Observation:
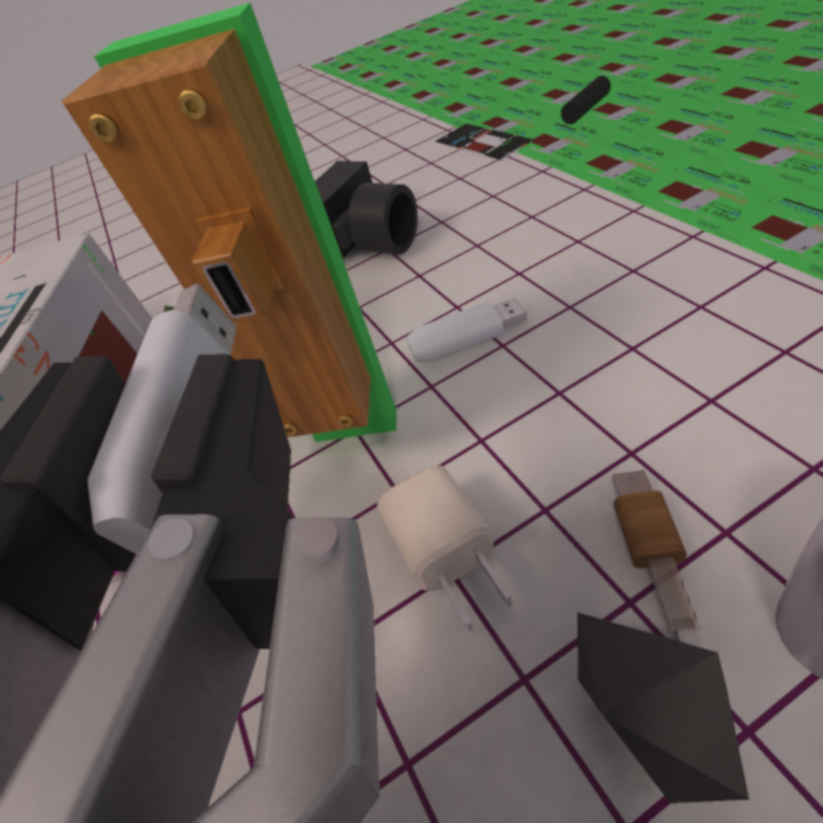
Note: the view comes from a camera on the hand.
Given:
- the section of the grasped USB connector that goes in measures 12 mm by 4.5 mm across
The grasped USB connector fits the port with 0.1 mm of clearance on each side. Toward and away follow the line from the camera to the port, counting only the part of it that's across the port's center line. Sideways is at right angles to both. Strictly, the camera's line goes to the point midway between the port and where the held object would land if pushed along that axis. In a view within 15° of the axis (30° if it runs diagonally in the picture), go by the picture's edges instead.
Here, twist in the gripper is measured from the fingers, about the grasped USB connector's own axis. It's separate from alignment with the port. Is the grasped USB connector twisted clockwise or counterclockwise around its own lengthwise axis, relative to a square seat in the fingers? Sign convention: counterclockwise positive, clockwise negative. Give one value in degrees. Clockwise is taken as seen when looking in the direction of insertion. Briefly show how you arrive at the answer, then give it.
Across its leading end, its midline runs from (188, 286) to (228, 330)
Square in the fingers, that would run from (199, 284) to (218, 332)
So it's rolled about 23° counterclockwise
So: 23
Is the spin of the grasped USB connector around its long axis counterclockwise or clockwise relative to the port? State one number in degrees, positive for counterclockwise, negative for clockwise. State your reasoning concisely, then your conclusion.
Across its leading end, its midline runs from (188, 286) to (228, 330)
Matched to the port, that would run from (193, 285) to (223, 332)
So it's rolled about 11° counterclockwise
So: 11
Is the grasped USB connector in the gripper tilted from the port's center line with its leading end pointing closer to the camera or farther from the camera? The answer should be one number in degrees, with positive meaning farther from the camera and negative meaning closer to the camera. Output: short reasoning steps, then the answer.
Leading end at (209, 309)
50 mm back along its center line: (146, 529)
If it were straight, that would be at (118, 533)
The difference has a component of 9.3 px closer to the camera
At about 3.31 px/mm, that's 9.3 / 3.31 = 2.8 mm
Its tail end leans asin(2.8 / 50) = 3° that way, so its leading end points farther from the camera
So: 3
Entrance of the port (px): (229, 291)
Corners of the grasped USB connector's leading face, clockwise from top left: (179, 291), (198, 282), (237, 326), (219, 334)
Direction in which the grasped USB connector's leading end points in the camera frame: [-0.09, -0.74, 0.67]
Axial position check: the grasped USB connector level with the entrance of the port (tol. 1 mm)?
No
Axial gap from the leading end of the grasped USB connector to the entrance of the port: 6.7 mm
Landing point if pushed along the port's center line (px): (217, 289)
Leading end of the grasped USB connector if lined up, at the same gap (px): (222, 310)
